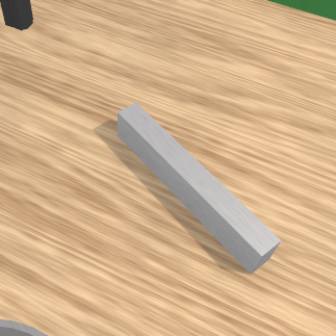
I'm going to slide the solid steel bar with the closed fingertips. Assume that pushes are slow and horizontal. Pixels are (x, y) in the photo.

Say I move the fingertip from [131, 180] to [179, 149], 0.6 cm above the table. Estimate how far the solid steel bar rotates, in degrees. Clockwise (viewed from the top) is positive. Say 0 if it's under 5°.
26
